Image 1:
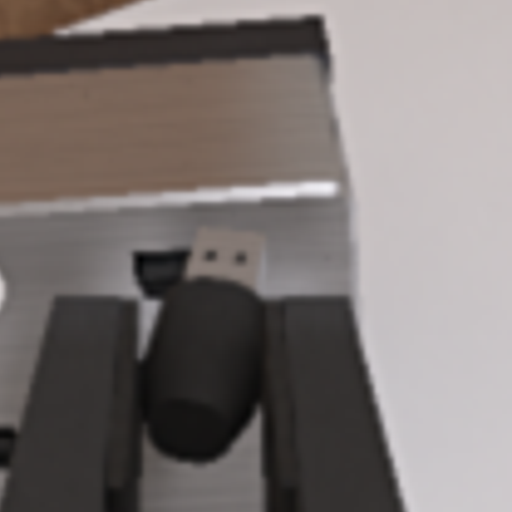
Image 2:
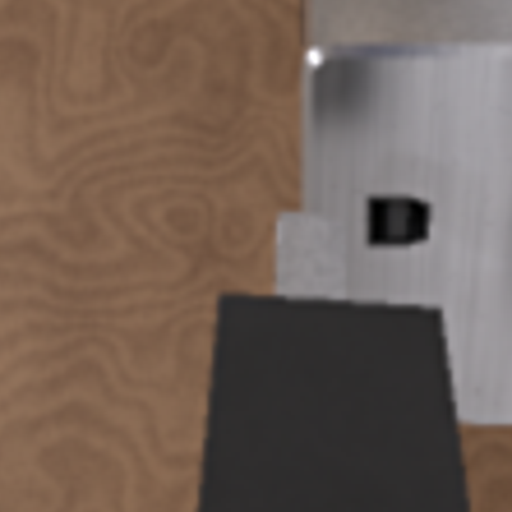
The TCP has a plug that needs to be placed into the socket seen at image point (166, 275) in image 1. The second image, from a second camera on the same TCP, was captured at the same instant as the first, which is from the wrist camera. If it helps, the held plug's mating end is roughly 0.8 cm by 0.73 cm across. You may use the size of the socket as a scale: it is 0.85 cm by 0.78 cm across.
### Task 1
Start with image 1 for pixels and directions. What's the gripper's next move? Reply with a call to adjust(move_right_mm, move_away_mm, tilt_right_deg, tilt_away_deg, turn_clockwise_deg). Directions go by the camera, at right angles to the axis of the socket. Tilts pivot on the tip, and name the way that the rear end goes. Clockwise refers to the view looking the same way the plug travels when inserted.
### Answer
adjust(-8.4, 11.8, 10, -1, -5)
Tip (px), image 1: (232, 254)
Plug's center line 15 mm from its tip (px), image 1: (212, 335)
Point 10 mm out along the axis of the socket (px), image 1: (164, 322)
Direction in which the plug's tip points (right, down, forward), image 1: [0.17, -0.36, 0.92]
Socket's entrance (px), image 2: (398, 221)
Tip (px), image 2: (309, 235)
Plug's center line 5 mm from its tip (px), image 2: (309, 273)
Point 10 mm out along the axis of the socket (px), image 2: (403, 281)
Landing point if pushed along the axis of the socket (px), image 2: (309, 161)
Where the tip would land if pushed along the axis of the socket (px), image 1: (230, 198)
